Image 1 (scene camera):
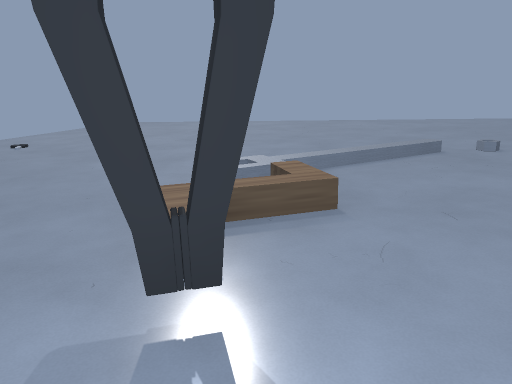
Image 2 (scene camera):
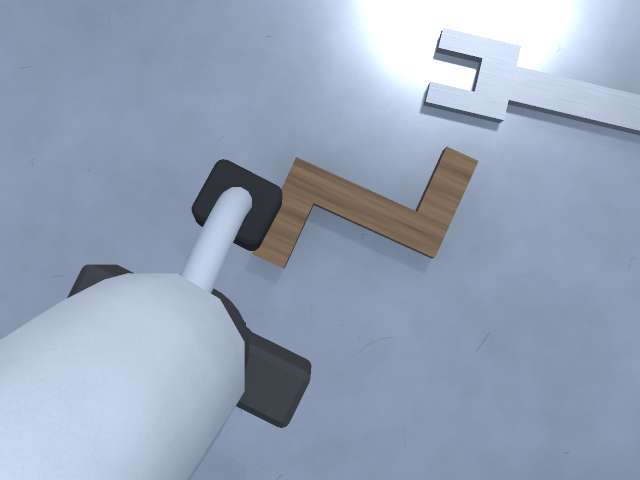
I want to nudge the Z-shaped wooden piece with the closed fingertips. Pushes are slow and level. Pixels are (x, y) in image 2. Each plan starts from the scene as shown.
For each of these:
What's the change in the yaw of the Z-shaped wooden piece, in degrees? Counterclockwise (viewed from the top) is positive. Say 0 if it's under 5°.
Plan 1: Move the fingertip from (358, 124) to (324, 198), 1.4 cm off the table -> 16
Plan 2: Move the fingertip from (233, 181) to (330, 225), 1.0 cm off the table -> 13
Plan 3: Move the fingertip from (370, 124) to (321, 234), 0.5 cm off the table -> 20
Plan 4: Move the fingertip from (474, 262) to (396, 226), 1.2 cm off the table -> 0
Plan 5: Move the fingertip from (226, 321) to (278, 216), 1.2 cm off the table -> -13
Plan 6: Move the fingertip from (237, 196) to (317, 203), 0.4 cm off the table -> 0
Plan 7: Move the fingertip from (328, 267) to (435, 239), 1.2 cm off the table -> 11
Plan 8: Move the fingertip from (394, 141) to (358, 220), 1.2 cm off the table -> 0
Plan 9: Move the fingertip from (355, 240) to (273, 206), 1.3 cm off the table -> -10
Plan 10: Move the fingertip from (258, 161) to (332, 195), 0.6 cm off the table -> 0
